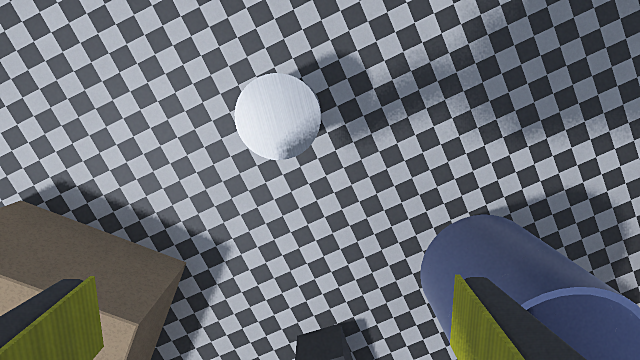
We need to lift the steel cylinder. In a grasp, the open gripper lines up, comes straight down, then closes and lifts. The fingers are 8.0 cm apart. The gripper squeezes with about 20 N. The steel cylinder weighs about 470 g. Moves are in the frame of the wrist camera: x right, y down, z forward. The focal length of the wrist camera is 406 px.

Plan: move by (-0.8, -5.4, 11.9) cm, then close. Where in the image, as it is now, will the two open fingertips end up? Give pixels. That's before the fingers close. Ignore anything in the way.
(208, 133) and (361, 132)

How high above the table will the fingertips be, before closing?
1.8 cm

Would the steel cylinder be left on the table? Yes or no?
No
